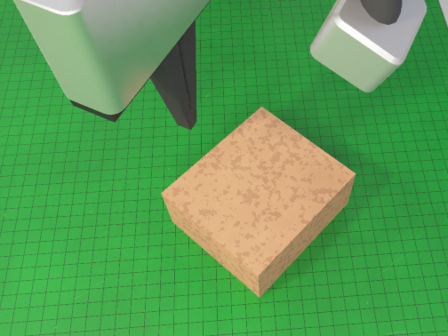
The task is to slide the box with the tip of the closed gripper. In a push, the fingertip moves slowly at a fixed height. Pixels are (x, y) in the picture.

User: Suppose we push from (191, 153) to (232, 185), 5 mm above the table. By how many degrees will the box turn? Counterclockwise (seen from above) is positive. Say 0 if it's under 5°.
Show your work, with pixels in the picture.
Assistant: In the picture, it goes mostly right.
The center of mass is at (260, 198). Projected to the push's height, it's at (261, 209).
The push's line passes through the center of mass.
Pushing right, through the center of mass, slides it with almost no turn.
Answer: 0
